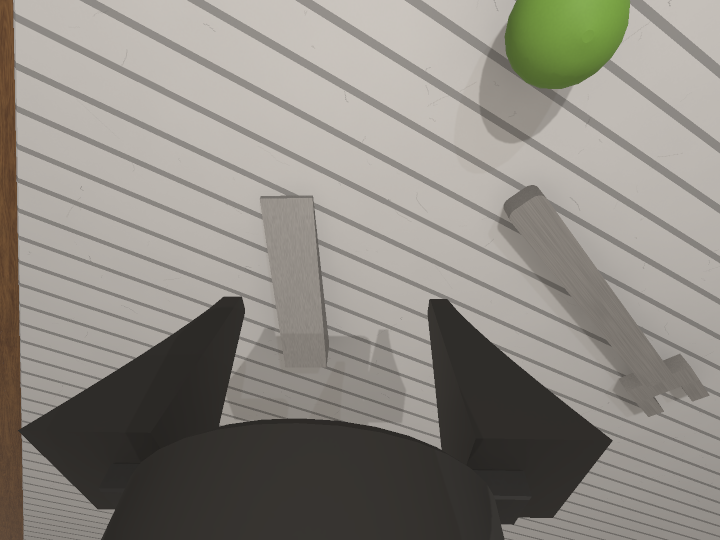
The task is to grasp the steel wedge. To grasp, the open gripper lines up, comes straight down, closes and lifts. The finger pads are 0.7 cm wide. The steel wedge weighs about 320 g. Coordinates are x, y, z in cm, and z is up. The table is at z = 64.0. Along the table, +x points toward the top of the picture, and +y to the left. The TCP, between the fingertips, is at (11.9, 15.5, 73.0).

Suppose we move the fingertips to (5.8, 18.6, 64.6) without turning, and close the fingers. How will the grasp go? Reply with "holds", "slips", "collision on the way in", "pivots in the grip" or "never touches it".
holds
